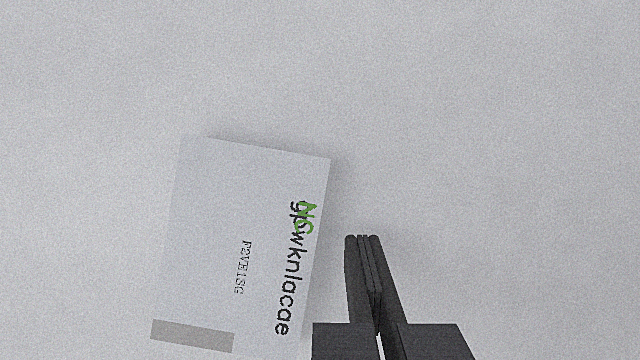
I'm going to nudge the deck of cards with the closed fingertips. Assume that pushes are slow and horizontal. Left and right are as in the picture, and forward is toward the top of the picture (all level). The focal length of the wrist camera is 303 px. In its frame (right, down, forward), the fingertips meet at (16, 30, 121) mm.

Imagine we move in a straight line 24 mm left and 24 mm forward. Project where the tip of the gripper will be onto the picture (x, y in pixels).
(301, 193)

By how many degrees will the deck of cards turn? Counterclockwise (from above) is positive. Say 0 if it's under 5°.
21

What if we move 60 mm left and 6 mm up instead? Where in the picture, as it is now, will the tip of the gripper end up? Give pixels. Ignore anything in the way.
(207, 257)

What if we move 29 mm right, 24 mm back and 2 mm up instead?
(433, 315)

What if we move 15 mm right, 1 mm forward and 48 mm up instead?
(448, 302)

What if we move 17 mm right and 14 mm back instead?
(402, 287)
